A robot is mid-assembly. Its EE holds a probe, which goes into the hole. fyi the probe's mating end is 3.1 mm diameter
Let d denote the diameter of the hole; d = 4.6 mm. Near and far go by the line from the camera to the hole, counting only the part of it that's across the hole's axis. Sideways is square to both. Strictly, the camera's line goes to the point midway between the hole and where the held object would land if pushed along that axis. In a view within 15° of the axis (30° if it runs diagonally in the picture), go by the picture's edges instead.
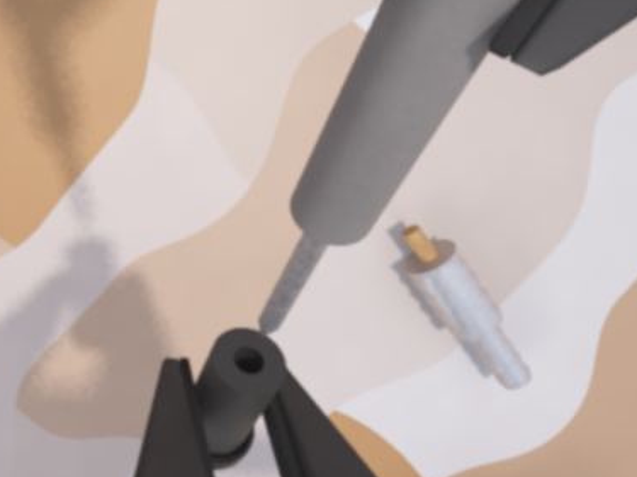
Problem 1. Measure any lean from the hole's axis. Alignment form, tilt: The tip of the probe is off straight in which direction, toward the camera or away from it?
The tip is off straight by 6° away from the camera.
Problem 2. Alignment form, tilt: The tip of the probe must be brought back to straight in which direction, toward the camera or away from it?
The tip must be brought back 6° toward the camera.
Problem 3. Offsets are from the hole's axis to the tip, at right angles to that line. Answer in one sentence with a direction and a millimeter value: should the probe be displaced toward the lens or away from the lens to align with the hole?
It should be displaced 1 mm toward the lens.
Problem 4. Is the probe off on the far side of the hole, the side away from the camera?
Yes
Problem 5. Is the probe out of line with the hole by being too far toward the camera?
No
